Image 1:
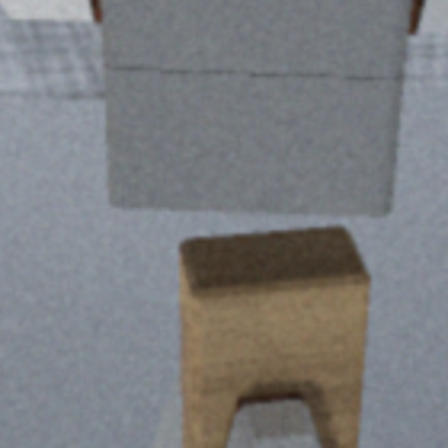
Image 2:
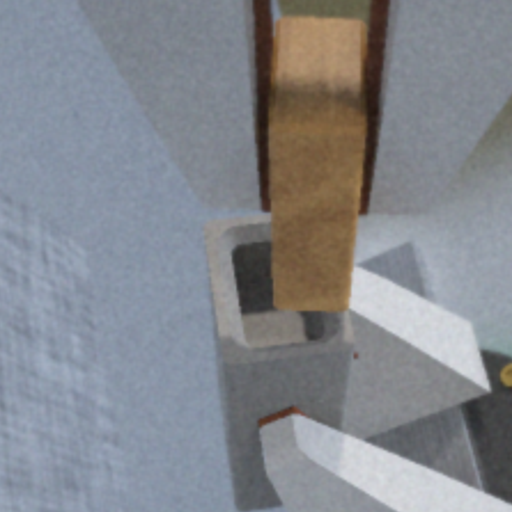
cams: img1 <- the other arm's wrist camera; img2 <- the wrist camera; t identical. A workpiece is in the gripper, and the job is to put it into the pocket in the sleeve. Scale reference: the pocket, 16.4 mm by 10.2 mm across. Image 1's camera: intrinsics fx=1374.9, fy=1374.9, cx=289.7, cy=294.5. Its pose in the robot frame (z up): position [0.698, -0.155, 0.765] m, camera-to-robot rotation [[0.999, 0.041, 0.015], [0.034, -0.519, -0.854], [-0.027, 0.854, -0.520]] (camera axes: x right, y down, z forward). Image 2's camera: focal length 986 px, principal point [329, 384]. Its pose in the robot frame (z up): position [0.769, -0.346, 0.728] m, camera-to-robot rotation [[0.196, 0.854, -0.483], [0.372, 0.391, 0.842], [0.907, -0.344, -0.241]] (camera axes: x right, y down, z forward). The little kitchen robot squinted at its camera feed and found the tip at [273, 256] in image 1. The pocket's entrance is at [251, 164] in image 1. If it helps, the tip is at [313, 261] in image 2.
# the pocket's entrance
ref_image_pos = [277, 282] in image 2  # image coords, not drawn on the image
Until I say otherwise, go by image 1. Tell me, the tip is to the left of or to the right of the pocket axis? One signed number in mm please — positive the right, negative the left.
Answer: +2.1
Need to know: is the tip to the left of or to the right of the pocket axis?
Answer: right
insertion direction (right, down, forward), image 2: [-0.05, 0.50, 0.86]
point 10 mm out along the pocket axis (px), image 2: [277, 233]
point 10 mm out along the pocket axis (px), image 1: [248, 264]
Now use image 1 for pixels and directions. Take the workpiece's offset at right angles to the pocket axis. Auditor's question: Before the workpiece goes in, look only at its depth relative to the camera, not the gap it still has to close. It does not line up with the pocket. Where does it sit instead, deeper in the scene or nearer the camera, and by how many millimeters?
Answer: Nearer the camera, 4.0 mm
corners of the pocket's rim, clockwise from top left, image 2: [229, 237], [306, 228], [327, 331], [246, 341]
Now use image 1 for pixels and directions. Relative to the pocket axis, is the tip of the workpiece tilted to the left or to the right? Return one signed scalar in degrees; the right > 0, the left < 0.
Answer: -1
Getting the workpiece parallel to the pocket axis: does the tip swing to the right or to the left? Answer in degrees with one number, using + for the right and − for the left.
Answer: +1
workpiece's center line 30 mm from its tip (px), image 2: [319, 72]
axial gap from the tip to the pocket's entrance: 6.5 mm
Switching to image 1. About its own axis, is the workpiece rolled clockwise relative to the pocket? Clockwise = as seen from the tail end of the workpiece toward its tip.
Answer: yes
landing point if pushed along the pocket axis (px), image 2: [311, 292]
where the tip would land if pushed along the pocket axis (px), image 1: [276, 188]
